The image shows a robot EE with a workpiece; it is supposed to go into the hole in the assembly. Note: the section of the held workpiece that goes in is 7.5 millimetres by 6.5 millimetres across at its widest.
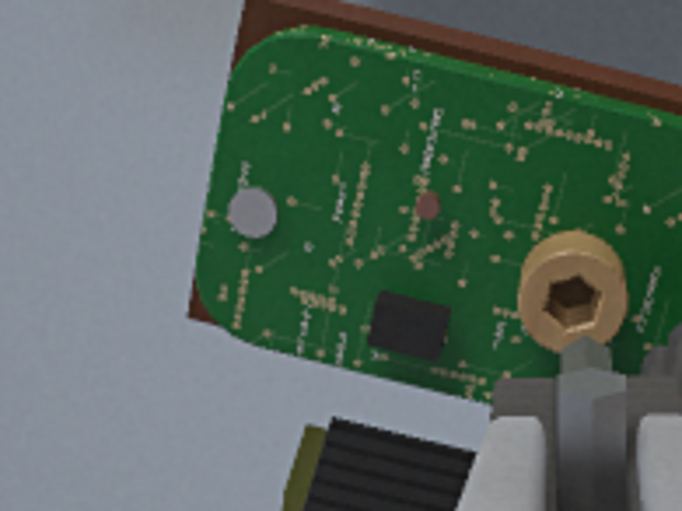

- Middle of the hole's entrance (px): x=573, y=304
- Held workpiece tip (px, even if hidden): x=585, y=360
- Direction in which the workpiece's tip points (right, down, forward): [-0.01, -0.25, 0.97]
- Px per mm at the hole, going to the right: 7.2
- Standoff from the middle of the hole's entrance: 10 mm
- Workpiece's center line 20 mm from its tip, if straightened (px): x=588, y=424
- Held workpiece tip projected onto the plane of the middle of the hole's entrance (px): x=584, y=333
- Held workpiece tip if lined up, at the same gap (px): x=573, y=329
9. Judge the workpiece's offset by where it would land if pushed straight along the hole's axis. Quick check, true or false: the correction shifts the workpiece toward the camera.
True
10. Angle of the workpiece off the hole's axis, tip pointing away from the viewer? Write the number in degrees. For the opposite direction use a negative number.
0
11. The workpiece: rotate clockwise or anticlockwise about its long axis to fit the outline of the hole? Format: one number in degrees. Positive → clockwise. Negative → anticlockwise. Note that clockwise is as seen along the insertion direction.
15
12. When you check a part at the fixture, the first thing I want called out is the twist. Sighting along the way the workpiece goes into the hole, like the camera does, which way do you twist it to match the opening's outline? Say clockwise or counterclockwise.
clockwise
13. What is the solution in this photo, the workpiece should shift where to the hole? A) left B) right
A
